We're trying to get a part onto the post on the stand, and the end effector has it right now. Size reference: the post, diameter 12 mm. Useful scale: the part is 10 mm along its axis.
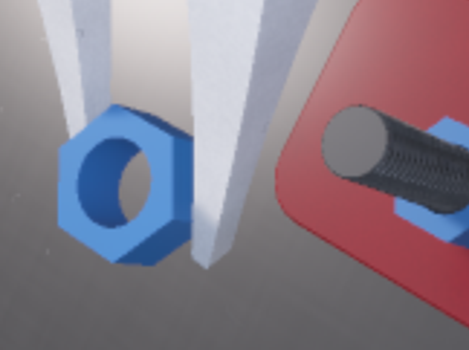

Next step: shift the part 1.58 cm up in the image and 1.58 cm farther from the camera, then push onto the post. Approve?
Not yet. That move goes the wrong way. Swing the part's tail end 2 deg up in the image and 5 deg farther from the camera, pivoting on its leading end. Shift the part 1.58 cm up in the image and 1.58 cm closer to the camera. Then slide it straight on.
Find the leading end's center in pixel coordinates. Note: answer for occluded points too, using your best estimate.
(154, 189)
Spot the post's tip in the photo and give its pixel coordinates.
(353, 141)
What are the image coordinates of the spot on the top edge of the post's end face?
(365, 105)
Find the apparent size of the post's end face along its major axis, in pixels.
76 px
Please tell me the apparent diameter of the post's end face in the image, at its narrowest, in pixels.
66 px
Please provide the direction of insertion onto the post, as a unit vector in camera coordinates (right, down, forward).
[0.62, 0.17, 0.77]
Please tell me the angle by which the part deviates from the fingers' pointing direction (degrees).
46 deg
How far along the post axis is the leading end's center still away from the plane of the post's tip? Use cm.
2.22 cm
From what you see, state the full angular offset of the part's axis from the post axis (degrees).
6 deg
